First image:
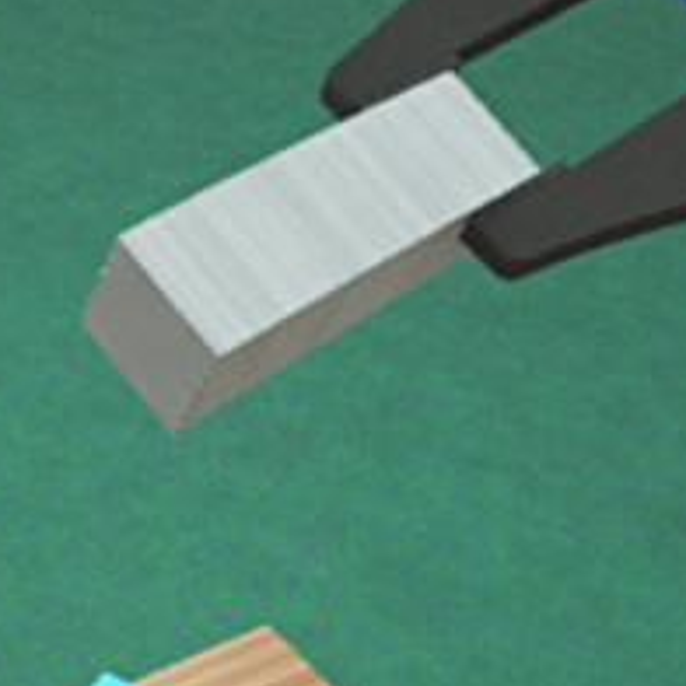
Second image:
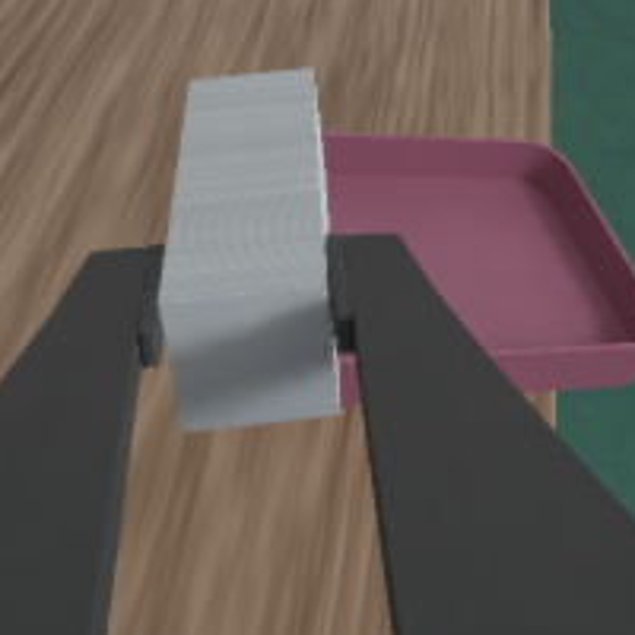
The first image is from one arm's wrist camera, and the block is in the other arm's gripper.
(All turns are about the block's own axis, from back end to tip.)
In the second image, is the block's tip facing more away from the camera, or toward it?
Away
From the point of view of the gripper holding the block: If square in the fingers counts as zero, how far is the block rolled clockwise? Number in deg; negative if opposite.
-4
